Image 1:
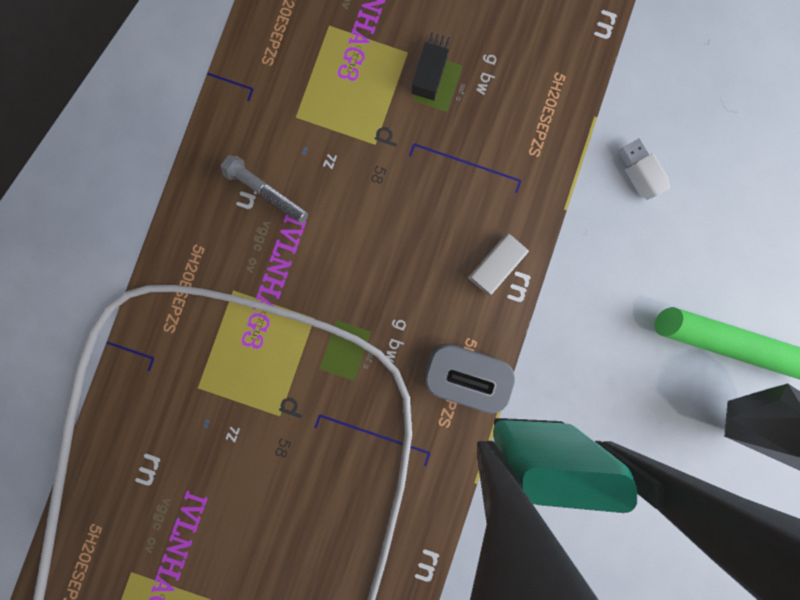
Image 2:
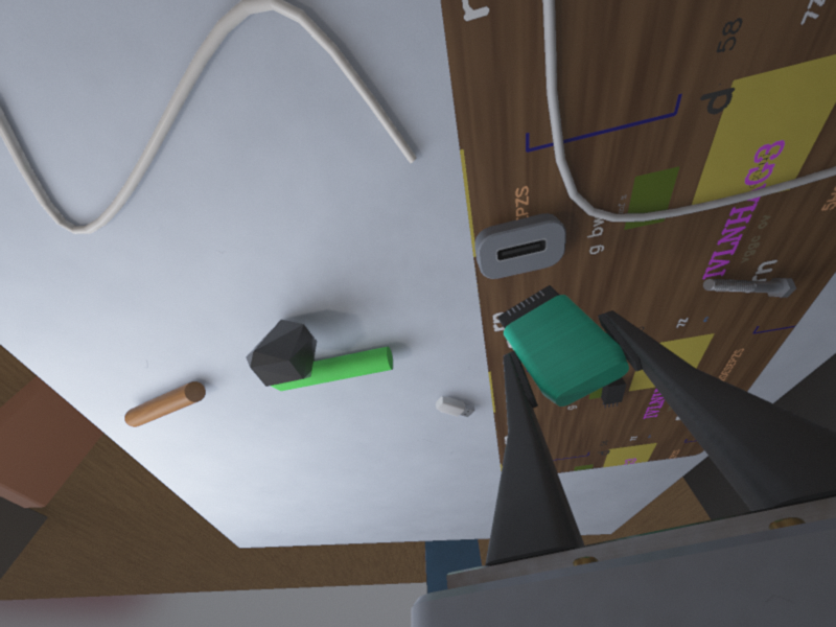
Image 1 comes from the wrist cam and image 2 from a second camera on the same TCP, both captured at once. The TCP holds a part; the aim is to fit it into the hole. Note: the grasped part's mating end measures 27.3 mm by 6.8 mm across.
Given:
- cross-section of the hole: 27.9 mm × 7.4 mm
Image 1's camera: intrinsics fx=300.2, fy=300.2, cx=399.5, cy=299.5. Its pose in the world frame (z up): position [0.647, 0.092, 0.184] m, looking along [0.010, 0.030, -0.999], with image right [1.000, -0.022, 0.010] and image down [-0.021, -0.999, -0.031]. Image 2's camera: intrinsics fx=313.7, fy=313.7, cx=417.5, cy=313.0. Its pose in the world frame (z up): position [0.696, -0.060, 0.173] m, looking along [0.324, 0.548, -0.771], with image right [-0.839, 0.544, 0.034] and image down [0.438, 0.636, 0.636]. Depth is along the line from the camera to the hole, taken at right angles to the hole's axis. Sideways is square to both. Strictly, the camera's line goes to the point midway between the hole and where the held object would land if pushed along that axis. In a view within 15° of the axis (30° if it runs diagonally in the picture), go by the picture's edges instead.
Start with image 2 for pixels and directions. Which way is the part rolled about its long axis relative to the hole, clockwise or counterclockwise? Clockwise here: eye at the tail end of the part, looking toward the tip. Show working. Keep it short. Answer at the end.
Across its tip, its midline runs from [499, 320] to [552, 288]
Matched to the hole, that would run from [497, 314] to [553, 295]
So it's rolled about 18° counterclockwise
=> counterclockwise
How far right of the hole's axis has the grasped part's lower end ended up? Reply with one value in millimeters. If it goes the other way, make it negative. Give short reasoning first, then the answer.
Tip at [525, 305], hole at [521, 250]
Gap along the axis ≈ 50.7 mm
Pushed straight in, it lands at [499, 251]
Its miss has a component of 19.9 px left
Scale that way ≈ 1.82 px/mm
Offset = 19.9 / 1.82 = 10.9 mm
=> -10.9
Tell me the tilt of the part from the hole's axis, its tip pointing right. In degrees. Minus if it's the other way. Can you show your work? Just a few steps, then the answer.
Tip at [525, 305]
30 mm back along its center line: [562, 349]
If it were straight, that would be at [548, 353]
The difference has a component of 13.9 px right
At about 2.76 px/mm, that's 13.9 / 2.76 = 5.0 mm
Its tail end leans asin(5.0 / 30) = 10° that way, so its tip points left
=> -10
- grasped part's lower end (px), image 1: [528, 427]
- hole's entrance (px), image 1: [470, 382]
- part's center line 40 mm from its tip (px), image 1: [566, 475]
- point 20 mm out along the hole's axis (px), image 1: [480, 391]
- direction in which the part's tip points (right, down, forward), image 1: [0.16, 0.09, 0.98]
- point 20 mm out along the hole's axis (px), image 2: [532, 268]
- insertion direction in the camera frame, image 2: [-0.03, -0.64, 0.77]
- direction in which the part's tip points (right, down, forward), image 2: [-0.21, -0.59, 0.78]
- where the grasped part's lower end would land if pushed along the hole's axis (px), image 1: [490, 392]
